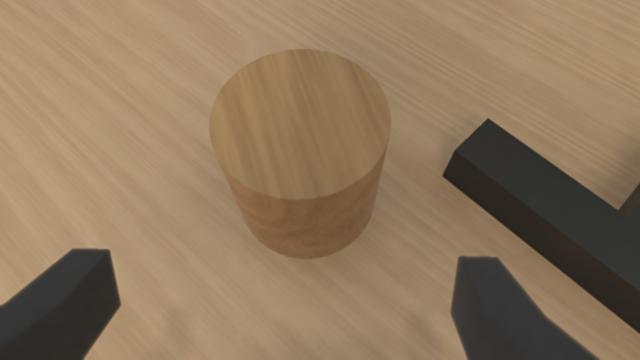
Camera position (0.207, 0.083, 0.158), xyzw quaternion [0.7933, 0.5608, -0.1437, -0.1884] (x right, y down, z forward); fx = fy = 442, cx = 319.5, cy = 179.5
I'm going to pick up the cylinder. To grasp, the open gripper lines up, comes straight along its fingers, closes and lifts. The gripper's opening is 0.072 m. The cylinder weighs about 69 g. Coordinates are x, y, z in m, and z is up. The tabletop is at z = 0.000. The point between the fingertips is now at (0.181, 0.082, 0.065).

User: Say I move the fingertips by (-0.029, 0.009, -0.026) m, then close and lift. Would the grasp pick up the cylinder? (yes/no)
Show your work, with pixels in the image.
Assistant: Open fingertips: (169, 200) and (412, 204)
Their height above the table: 0.039 m
Way in: clear.
The fingers overlap it by 0.012 m from their tips.
They meet a corner or a slope.
That's too steep for friction to hold.
Answer: no
